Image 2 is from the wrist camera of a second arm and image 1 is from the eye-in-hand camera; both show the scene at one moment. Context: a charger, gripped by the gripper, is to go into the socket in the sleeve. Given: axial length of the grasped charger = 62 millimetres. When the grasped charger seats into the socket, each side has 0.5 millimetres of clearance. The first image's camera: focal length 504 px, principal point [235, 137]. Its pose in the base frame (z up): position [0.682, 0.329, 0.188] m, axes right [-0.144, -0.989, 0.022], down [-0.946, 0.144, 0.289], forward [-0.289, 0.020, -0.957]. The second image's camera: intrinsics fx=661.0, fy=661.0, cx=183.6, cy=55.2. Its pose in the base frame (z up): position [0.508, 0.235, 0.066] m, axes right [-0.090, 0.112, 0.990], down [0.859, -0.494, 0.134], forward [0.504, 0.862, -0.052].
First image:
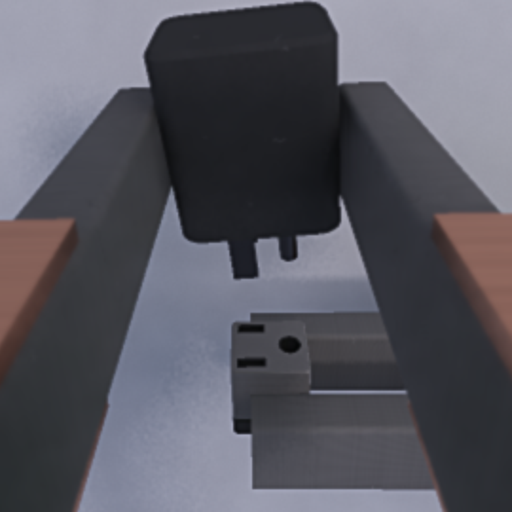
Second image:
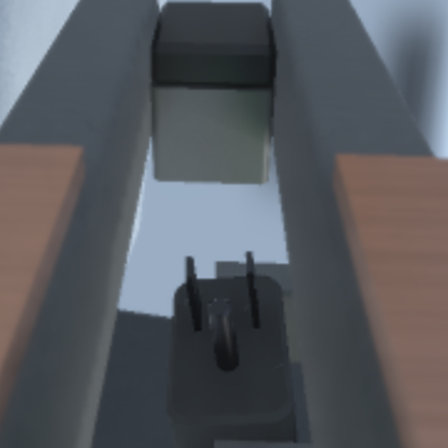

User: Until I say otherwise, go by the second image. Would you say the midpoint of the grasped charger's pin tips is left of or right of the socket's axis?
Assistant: right
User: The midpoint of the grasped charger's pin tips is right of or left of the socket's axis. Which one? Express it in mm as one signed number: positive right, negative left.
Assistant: 2.1
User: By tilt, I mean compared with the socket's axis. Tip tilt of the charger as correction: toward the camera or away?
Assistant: As correction, the tip should be tilted 4.7° away from the camera.
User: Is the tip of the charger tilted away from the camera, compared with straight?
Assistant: No
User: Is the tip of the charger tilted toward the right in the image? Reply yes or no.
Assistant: no
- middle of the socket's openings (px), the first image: [269, 344]
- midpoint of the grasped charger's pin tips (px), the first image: [266, 257]
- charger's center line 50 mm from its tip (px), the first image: [245, 81]
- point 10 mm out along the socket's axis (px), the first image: [268, 317]
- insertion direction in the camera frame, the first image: [0.03, 0.92, 0.38]
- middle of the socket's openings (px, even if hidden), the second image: [211, 149]
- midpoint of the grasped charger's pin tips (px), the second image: [219, 282]
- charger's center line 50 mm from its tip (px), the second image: [242, 434]
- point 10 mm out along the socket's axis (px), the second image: [210, 195]
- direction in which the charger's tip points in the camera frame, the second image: [-0.13, -0.88, -0.46]
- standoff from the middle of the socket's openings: 31.4 mm
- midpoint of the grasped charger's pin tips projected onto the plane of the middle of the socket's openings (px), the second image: [223, 148]
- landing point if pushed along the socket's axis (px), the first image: [267, 350]
